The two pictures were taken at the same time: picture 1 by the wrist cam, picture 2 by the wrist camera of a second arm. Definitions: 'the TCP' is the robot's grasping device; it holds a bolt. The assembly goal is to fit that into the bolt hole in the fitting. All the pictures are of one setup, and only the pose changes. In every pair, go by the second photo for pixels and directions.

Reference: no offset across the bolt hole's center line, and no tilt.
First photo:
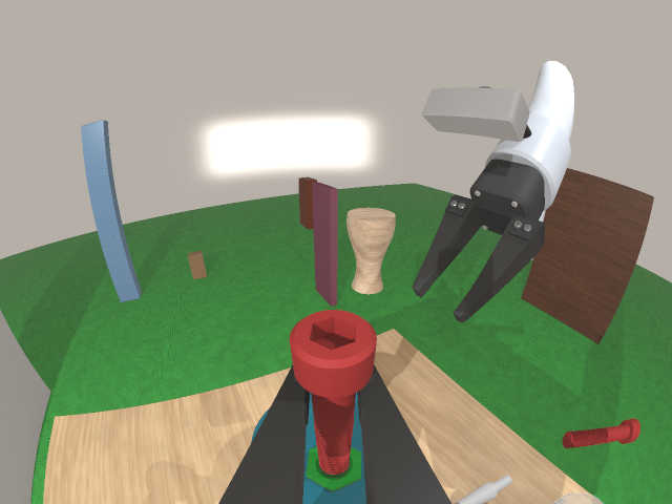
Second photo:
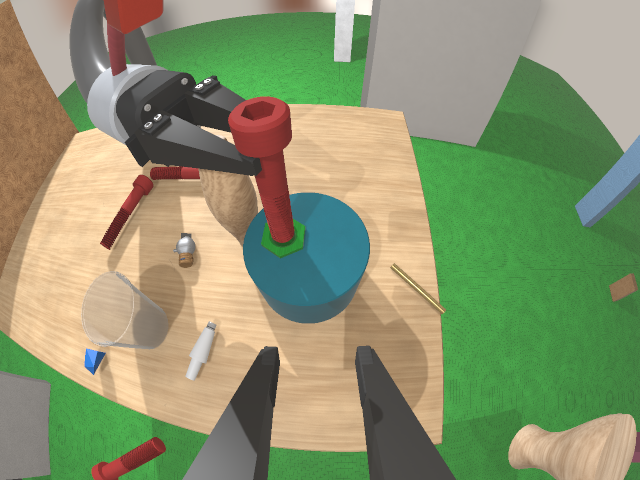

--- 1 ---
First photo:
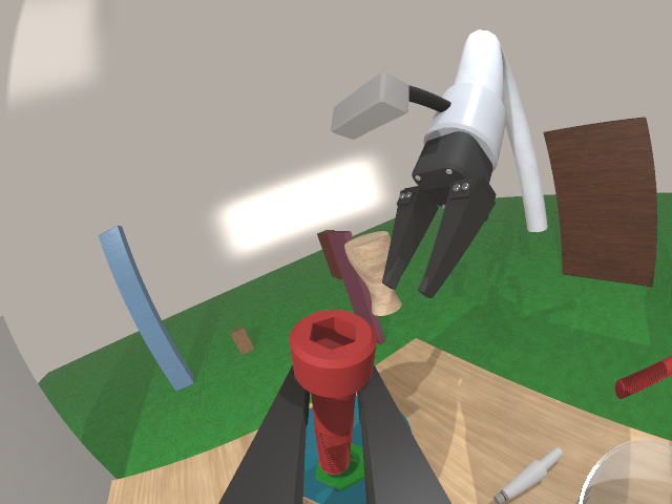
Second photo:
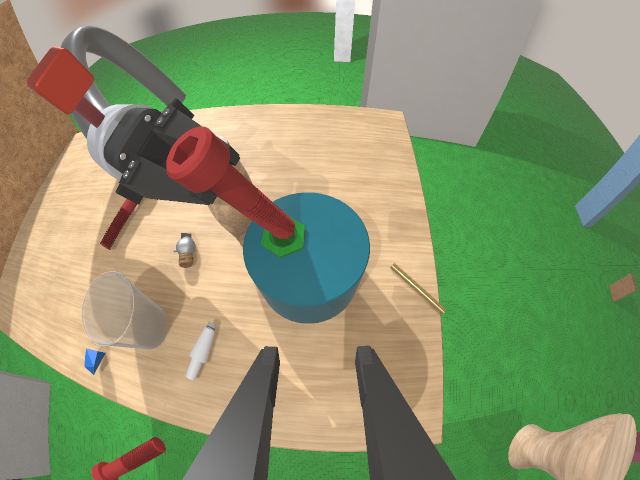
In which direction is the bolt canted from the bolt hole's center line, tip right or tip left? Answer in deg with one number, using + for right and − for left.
20

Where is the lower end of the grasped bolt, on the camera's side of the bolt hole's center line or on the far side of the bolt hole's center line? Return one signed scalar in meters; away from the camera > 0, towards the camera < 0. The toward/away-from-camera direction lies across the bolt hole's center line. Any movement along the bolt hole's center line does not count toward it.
0.0032
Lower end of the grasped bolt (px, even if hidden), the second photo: (284, 228)
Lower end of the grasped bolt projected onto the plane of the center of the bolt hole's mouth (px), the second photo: (285, 230)
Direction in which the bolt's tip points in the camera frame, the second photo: [0.31, 0.29, 0.91]

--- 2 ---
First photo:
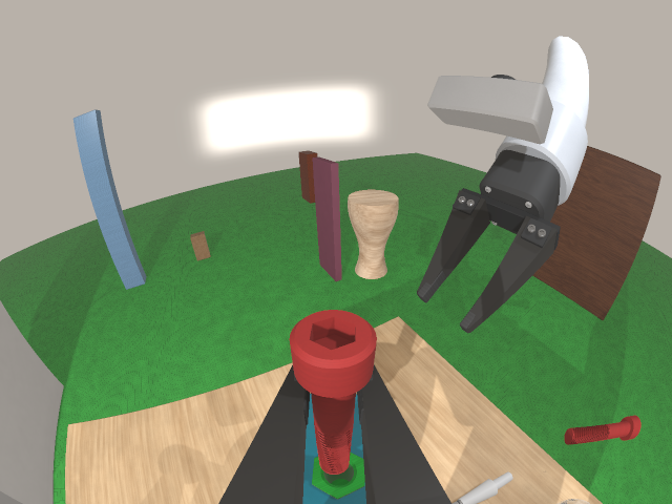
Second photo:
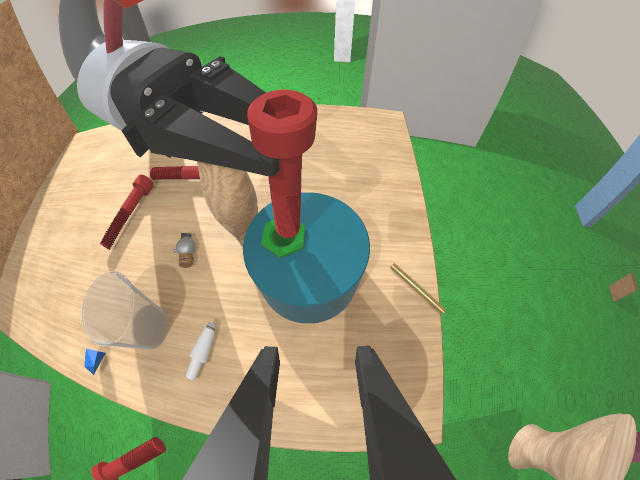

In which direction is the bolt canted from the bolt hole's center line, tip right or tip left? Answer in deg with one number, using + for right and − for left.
-3
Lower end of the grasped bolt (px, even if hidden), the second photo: (287, 227)
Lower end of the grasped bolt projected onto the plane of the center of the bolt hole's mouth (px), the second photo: (289, 234)
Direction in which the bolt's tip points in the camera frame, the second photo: [-0.08, 0.40, 0.91]

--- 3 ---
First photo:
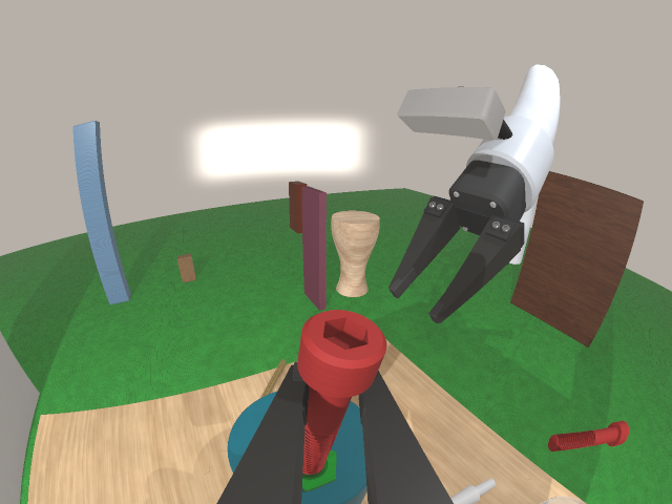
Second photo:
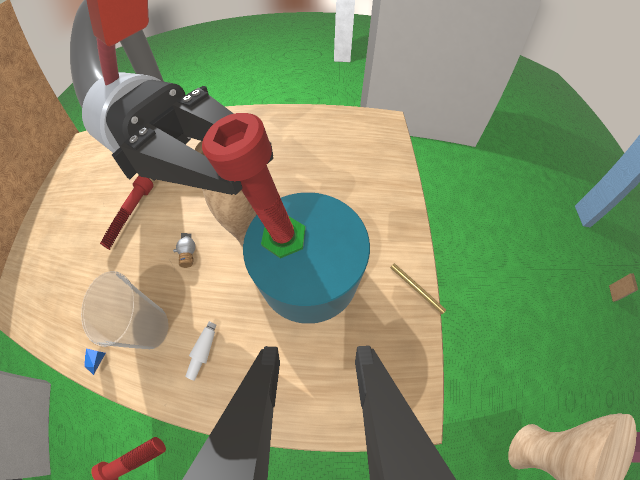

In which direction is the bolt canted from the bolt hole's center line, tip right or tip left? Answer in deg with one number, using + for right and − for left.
7

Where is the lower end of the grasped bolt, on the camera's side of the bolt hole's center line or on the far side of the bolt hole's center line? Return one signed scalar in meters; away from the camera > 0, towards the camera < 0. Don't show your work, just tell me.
0.0000
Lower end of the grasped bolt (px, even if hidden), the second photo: (282, 232)
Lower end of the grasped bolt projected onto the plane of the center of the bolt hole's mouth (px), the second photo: (283, 234)
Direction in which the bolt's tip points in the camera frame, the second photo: [0.08, 0.36, 0.93]

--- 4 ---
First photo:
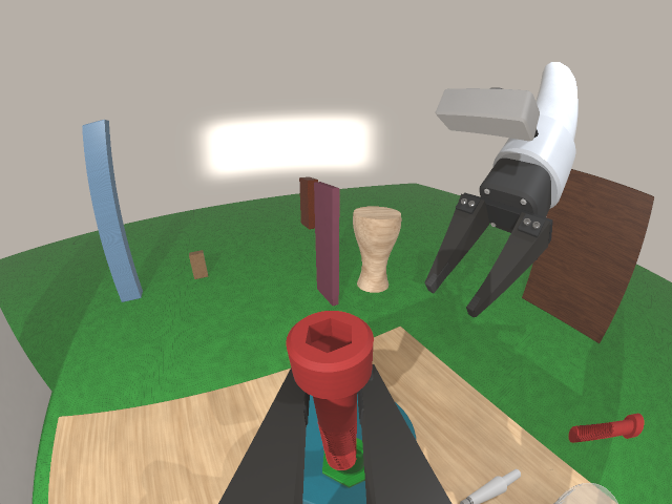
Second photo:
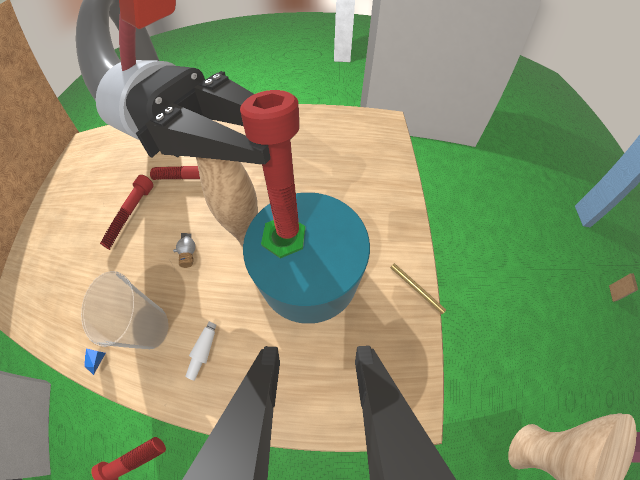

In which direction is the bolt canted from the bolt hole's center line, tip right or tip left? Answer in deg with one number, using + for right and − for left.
-1

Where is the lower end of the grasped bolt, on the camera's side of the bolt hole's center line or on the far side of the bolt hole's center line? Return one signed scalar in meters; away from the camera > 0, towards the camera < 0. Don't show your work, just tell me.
0.0036
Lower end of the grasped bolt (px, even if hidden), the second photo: (287, 229)
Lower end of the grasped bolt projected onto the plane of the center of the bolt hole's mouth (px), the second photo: (287, 229)
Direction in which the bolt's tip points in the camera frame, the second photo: [-0.01, 0.53, 0.85]

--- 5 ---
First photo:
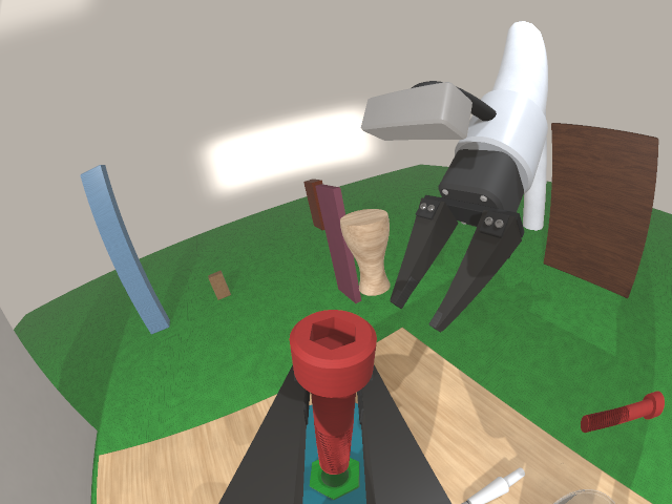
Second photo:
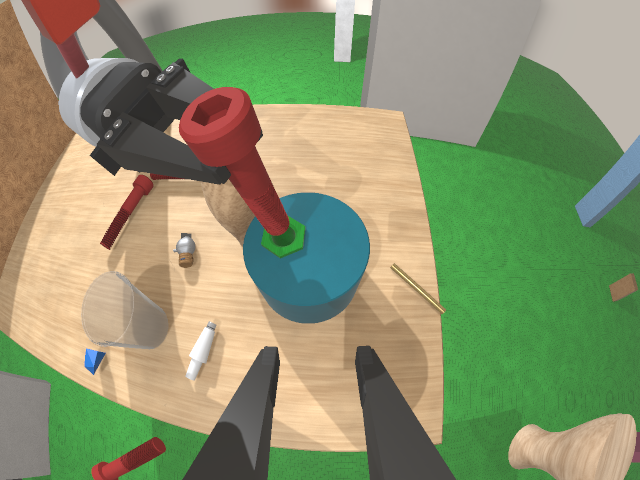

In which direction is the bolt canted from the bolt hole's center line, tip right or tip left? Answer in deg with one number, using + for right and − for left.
7

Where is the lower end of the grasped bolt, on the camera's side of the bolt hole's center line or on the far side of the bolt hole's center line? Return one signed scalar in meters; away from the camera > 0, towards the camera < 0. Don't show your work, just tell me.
-0.0038
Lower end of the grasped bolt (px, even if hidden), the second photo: (277, 224)
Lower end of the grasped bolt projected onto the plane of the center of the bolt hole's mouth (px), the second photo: (280, 239)
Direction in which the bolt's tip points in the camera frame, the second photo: [0.08, 0.32, 0.94]
